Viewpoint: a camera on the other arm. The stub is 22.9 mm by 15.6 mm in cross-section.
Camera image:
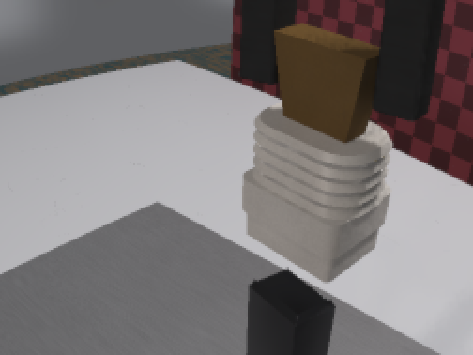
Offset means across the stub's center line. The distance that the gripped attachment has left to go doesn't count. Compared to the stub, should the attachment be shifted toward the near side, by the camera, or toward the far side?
Toward the near side, 3.4 mm.

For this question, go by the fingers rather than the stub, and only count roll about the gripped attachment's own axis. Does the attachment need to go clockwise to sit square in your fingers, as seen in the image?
No

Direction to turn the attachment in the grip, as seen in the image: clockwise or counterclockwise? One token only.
counterclockwise

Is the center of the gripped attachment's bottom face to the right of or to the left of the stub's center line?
Right

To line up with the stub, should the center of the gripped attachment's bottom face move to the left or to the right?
Left

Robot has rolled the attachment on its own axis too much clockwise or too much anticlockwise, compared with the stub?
anticlockwise

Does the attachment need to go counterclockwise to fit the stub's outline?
No

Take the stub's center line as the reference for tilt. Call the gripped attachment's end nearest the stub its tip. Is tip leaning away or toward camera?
away

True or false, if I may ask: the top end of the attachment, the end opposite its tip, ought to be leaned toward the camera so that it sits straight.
False

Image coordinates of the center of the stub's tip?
(292, 290)

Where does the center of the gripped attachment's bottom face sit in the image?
(310, 239)

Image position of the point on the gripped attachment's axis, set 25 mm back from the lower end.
(319, 163)

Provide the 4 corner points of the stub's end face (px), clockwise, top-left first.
(251, 280), (287, 265), (333, 300), (296, 318)

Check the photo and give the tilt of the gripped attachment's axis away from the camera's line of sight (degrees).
52 deg

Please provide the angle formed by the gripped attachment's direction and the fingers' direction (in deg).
6 deg

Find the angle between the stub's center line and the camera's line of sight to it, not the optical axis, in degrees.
53 deg

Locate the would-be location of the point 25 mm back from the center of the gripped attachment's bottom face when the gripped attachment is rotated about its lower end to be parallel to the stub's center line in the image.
(319, 158)

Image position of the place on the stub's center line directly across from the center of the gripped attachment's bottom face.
(296, 244)

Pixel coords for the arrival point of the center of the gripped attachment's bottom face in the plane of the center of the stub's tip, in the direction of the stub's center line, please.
(305, 284)
